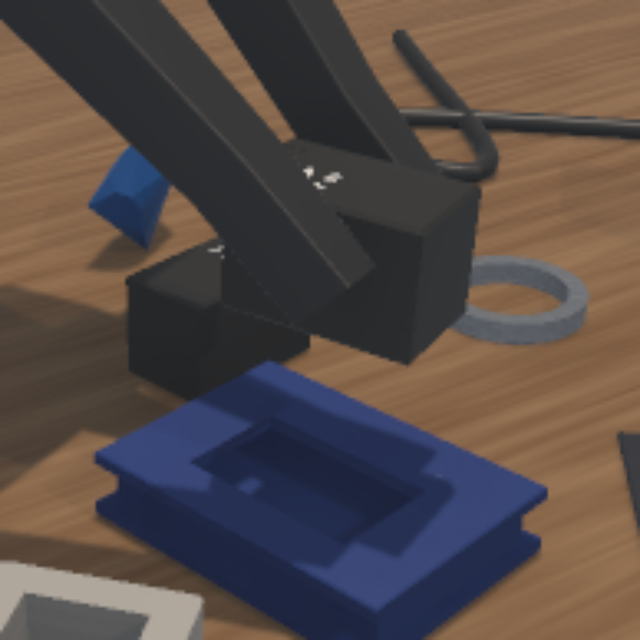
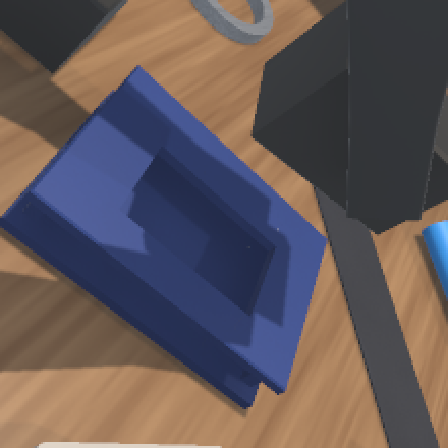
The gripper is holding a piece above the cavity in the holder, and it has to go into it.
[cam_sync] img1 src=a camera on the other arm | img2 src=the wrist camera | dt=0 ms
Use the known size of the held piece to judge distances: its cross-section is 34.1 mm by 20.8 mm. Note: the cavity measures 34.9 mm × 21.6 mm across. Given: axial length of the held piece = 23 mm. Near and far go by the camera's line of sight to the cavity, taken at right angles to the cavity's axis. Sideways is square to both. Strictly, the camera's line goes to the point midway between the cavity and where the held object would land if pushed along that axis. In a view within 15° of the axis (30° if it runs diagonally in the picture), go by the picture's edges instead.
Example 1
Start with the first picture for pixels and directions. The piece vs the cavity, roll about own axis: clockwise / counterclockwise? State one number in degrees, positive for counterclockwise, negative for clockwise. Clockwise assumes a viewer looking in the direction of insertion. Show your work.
Across its leading end, its midline runs from (256, 284) to (433, 340)
Matched to the cavity, that would run from (267, 277) to (422, 348)
So it's rolled about 12° counterclockwise
Answer: 12
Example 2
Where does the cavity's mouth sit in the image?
(305, 476)
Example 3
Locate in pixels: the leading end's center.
(342, 311)
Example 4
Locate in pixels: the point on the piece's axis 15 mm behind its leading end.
(349, 228)
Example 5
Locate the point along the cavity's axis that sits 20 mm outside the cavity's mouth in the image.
(309, 374)
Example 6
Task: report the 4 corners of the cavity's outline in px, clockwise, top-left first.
(188, 461), (271, 415), (425, 491), (343, 545)
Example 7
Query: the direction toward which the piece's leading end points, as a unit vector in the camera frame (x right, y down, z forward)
[-0.01, 0.86, 0.51]
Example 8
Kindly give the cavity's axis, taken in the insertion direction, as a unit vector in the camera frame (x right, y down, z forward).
[0.02, 0.87, 0.49]
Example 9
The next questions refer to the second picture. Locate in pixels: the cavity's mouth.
(205, 230)
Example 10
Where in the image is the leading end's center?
(319, 151)
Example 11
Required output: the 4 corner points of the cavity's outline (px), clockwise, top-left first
(161, 145), (276, 246), (250, 317), (119, 209)
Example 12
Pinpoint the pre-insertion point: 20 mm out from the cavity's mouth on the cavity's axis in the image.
(269, 186)
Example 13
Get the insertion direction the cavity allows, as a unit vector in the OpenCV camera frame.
[-0.71, 0.46, 0.53]
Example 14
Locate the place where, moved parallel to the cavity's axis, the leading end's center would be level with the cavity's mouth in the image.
(220, 219)
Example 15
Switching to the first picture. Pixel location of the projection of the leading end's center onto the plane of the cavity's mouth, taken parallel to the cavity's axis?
(334, 468)
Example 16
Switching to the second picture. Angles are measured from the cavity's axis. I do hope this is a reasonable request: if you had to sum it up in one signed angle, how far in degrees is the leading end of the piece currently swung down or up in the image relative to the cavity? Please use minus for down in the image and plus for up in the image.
+2°
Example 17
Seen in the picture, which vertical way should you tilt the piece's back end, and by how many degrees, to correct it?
Up, 2°
